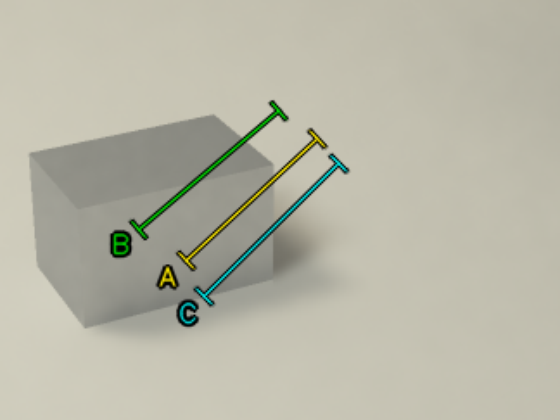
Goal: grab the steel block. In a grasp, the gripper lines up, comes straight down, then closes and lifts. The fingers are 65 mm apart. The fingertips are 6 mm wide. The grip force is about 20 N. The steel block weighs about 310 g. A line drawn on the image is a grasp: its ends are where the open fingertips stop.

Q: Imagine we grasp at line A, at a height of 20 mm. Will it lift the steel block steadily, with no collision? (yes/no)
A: no
